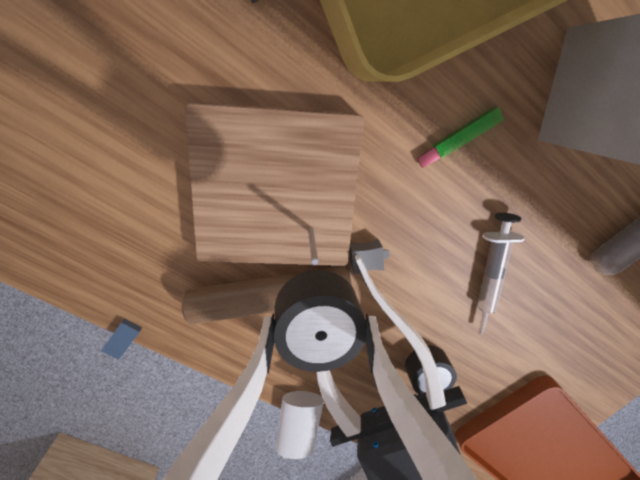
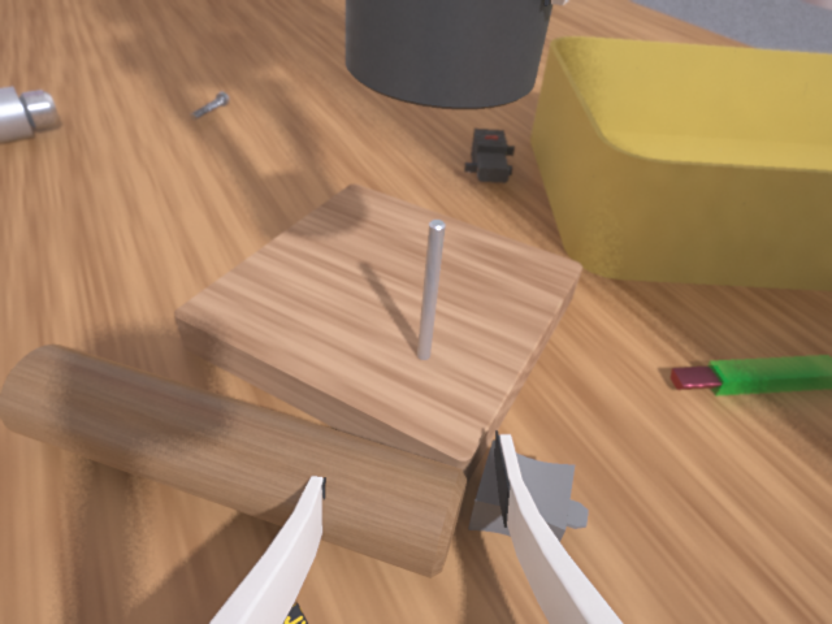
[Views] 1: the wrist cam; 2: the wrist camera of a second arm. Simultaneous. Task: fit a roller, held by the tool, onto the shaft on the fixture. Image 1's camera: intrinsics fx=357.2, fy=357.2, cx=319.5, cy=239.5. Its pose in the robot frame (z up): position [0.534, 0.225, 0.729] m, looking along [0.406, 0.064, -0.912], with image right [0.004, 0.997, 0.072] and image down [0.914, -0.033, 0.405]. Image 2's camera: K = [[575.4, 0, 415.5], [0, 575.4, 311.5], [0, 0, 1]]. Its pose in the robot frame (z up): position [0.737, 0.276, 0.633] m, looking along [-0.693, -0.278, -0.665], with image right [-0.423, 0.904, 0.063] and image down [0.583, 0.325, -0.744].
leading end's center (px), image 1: (316, 305)
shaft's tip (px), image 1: (315, 262)
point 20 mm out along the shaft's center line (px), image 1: (317, 281)
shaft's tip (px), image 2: (437, 222)
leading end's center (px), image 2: (440, 71)
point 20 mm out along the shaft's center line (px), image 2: (445, 146)
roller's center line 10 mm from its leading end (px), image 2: (446, 17)
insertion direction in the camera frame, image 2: [-0.06, 0.74, 0.66]
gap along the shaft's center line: 36.8 mm
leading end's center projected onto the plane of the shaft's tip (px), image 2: (426, 227)
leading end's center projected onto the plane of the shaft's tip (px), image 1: (312, 267)

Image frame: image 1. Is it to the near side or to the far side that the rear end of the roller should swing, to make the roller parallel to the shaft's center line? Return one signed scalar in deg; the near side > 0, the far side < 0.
0

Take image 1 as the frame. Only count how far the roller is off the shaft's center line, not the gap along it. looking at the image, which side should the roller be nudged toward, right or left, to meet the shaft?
right

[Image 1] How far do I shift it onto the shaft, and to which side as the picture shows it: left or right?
1.9 mm to the right

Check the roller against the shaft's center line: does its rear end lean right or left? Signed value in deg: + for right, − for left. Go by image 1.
2

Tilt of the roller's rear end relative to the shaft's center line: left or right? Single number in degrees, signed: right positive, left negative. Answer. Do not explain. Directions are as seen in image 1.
2

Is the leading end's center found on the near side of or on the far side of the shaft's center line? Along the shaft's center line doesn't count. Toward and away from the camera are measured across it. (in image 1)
far side
